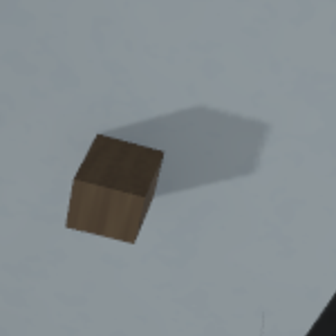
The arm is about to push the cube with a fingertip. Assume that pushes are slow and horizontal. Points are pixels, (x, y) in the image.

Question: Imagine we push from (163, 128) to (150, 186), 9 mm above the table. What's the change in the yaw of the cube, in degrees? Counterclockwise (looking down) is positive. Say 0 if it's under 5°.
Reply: -38

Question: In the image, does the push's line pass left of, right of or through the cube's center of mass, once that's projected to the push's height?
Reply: Right of it

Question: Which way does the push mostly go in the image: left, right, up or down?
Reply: down
